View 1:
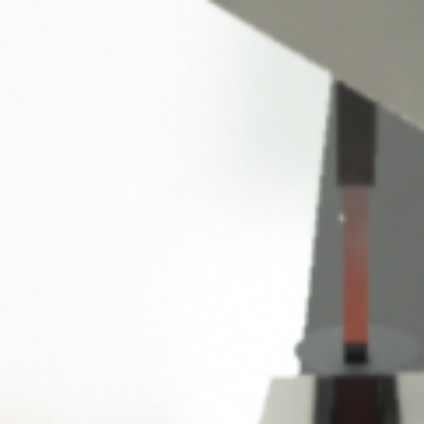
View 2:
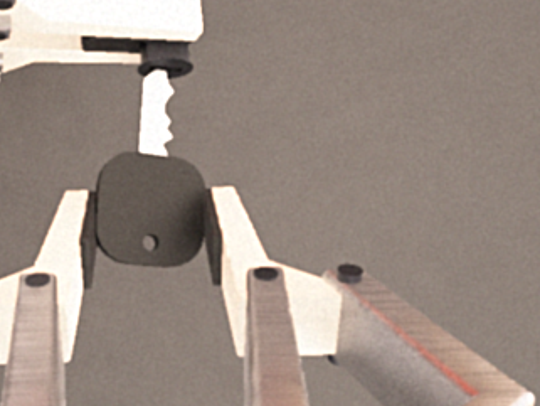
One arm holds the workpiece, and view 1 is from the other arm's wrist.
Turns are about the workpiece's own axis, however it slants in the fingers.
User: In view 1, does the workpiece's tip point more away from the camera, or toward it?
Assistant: away
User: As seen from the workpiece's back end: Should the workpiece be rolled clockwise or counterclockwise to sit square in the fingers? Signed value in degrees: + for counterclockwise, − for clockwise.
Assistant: 17
